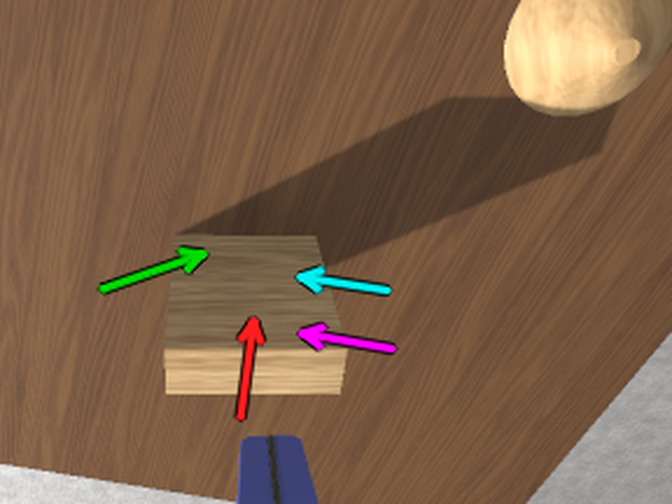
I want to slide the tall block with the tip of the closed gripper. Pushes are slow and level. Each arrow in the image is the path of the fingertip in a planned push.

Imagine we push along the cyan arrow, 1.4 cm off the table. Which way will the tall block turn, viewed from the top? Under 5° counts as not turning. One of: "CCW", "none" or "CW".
none
